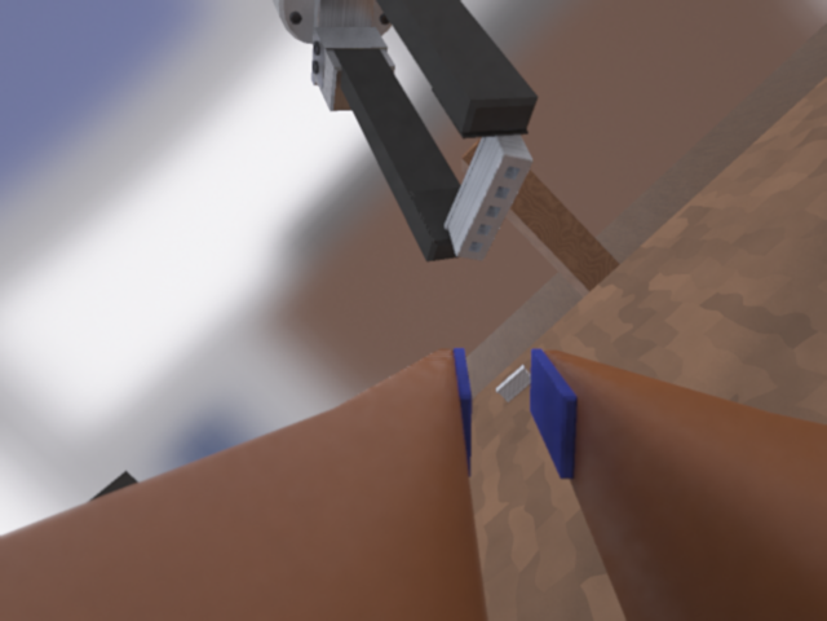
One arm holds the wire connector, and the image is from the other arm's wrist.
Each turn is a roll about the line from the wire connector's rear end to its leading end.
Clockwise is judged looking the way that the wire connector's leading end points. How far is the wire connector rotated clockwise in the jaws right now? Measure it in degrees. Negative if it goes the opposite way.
-9
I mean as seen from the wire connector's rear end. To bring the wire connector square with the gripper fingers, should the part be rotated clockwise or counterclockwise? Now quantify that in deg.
clockwise, 9 deg
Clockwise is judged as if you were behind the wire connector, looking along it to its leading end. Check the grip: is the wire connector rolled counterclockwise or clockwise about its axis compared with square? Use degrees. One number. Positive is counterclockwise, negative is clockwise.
9
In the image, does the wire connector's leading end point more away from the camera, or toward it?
toward
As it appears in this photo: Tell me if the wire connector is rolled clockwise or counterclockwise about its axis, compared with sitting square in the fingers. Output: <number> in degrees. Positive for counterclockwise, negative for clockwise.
-9
